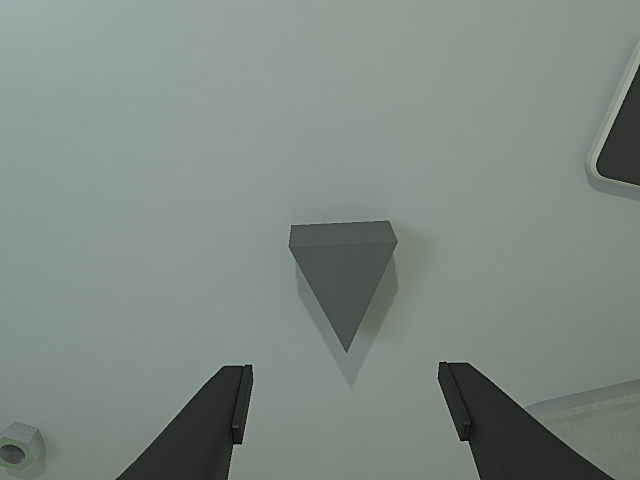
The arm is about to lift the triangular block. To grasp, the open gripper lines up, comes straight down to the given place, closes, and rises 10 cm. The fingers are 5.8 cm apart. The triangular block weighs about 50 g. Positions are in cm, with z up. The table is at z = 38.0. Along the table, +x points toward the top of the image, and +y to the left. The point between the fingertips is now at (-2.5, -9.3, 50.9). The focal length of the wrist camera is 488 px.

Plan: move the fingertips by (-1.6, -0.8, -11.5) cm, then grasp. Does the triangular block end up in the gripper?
Yes.

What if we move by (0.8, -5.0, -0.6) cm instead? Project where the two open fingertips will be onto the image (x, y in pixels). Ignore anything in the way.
(409, 338) and (590, 335)

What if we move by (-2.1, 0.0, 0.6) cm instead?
(254, 439) and (436, 436)
